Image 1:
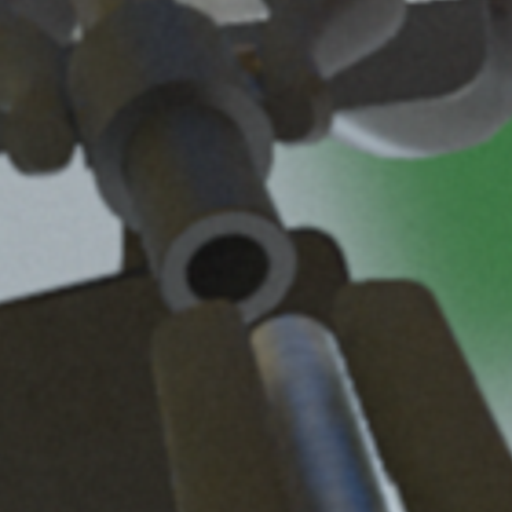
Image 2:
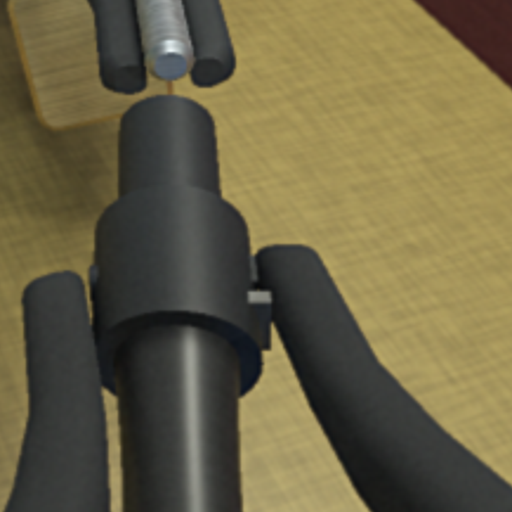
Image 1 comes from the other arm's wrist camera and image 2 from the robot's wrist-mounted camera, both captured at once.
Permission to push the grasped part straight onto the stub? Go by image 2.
Not yet. Swing the grasped part's tail end 5.3 degrees right and 6.4 degrees closer to the camera, pivoting on its leading end. Move the grasped part 1.7 mm right and 2.9 mm farther from the camera. Then push it straight on.
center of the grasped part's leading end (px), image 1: (227, 270)
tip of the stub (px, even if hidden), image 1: (287, 349)
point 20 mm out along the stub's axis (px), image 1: (241, 202)
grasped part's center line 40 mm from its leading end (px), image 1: (128, 16)
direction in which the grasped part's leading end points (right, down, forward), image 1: [0.13, 0.37, -0.92]
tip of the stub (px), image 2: (170, 65)
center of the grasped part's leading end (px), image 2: (166, 128)
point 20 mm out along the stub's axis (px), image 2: (191, 174)
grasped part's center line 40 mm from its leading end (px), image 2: (181, 490)
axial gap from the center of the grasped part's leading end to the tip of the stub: 15.4 mm
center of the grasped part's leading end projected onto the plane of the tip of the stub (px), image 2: (152, 48)
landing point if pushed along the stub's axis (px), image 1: (261, 391)
